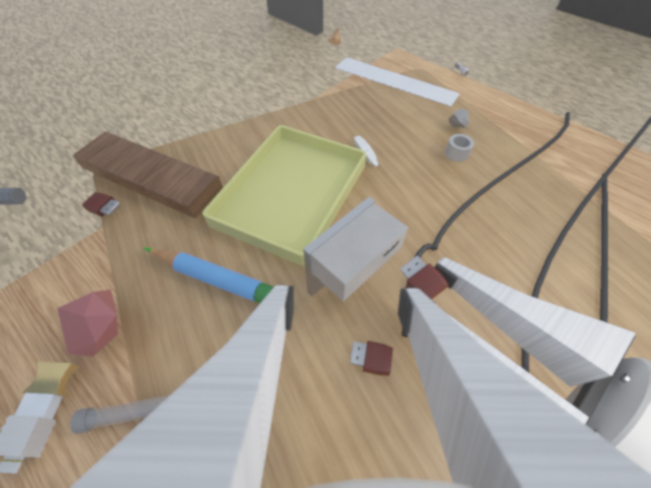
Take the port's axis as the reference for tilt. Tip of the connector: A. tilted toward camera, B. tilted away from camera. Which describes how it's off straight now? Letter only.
B
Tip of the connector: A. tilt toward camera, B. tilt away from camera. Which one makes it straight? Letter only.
A
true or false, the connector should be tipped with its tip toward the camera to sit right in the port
true
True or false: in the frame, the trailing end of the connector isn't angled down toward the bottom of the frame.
False
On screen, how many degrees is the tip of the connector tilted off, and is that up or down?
9°, up
